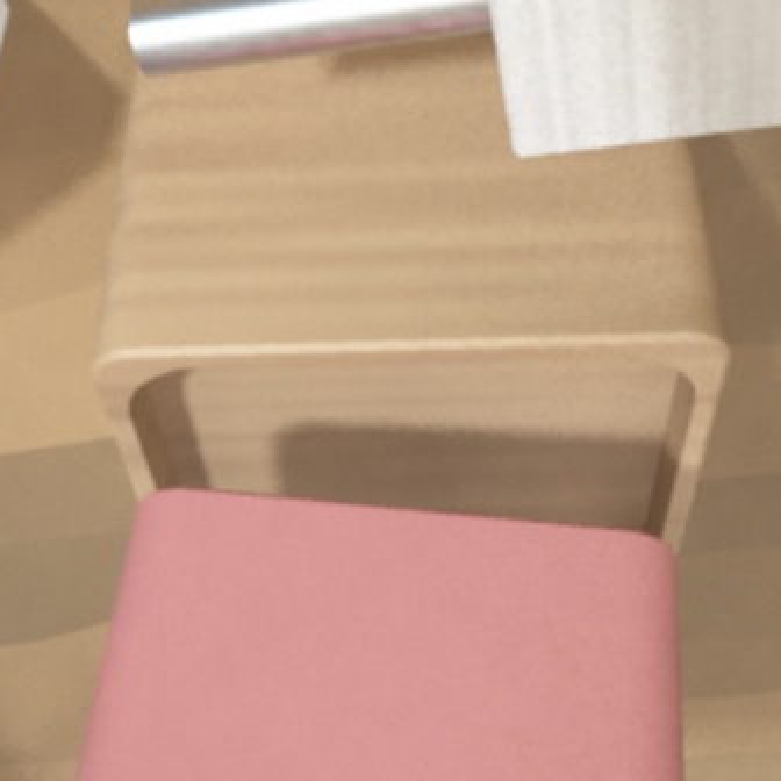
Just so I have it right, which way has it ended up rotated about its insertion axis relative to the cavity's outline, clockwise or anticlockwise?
Clockwise
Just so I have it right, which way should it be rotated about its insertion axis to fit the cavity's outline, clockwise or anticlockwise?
Anticlockwise
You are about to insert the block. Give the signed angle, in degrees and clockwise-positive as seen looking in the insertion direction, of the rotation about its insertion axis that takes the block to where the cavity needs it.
-3°
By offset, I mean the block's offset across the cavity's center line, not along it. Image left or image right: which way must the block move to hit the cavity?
Image right
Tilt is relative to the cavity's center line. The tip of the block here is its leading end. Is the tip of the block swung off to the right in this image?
Yes.
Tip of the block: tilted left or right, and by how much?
Right by 6°
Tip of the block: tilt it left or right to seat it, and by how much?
Left by 6°
